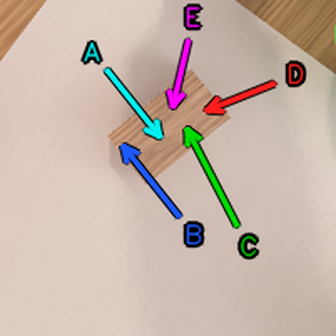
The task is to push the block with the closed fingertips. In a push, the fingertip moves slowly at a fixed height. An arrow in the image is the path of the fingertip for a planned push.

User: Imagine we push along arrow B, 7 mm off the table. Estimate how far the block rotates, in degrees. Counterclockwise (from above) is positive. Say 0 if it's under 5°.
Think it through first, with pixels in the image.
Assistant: The push goes from [178, 215] to [123, 146].
In the image, it goes mostly up.
The center of mass is at [168, 126].
The push's line passes left of the center of mass.
Pushing up, left of the center of mass, turns it clockwise.
Answer: -44
